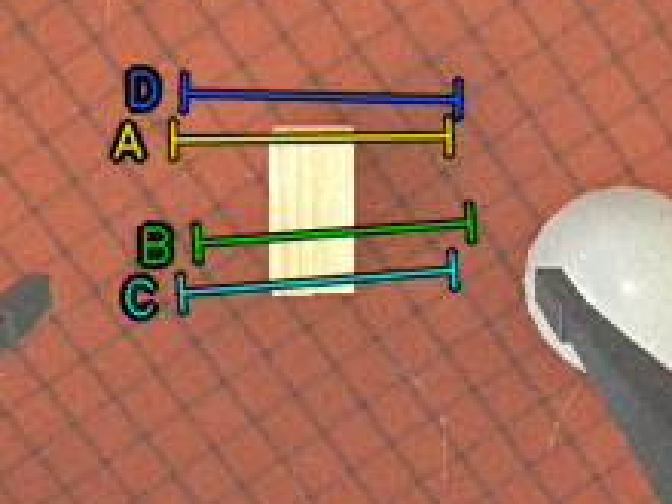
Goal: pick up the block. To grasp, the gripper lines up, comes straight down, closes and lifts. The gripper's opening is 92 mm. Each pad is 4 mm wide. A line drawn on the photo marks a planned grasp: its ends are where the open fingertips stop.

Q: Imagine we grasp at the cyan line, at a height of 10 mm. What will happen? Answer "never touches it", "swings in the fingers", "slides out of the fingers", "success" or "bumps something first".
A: success
